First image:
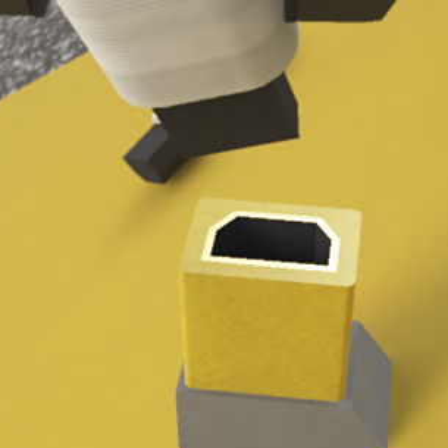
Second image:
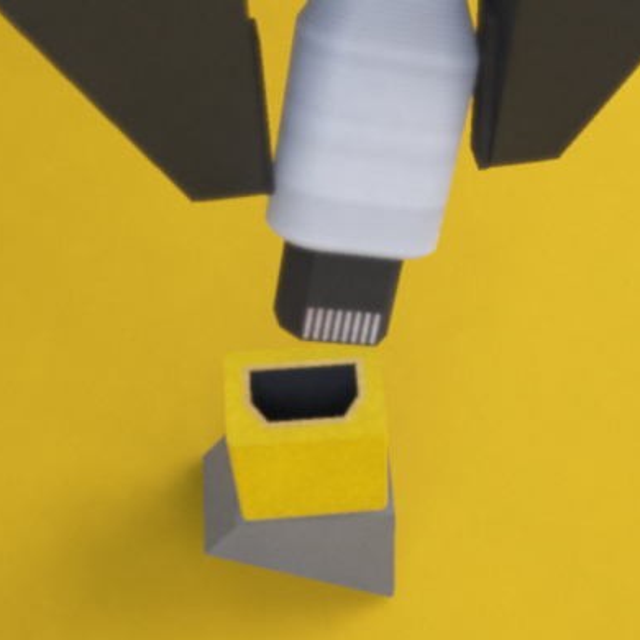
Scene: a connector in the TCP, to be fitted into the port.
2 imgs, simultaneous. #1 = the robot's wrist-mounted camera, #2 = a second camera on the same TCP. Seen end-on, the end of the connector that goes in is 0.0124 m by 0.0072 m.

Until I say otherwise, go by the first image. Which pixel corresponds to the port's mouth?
(273, 239)
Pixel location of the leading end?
(241, 121)
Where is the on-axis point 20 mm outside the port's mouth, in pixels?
(276, 77)
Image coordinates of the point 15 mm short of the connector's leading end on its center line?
(192, 29)
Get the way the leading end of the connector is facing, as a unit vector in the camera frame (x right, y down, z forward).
[0.27, 0.37, 0.89]
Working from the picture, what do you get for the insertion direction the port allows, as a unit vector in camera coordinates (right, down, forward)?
[-0.02, 0.73, 0.69]
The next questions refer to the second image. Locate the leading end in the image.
(332, 329)
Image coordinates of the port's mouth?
(304, 393)
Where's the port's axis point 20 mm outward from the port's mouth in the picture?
(293, 285)
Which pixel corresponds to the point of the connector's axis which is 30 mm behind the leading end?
(385, 55)
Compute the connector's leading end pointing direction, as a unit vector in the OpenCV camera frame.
[-0.21, 0.83, 0.52]
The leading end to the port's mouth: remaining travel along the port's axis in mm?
14 mm
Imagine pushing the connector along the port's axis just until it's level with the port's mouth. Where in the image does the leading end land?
(336, 401)
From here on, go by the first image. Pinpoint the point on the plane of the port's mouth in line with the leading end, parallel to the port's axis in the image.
(241, 228)
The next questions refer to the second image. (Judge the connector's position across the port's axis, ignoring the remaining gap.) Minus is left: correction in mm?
-4 mm
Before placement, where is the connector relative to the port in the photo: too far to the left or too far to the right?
It's too far to the right.
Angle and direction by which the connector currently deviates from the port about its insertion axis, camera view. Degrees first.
5° counterclockwise
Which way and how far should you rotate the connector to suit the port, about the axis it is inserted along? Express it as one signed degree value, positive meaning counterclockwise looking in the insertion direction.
-5°
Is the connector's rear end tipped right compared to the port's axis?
yes
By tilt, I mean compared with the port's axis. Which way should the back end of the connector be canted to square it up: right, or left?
It should be canted left.
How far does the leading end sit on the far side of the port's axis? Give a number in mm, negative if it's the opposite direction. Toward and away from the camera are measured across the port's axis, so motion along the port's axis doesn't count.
-2
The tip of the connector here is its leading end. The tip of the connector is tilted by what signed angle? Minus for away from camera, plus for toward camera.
+26°
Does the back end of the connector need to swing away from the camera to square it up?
No
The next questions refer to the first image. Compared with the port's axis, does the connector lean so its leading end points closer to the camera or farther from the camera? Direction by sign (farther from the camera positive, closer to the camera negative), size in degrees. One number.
+24
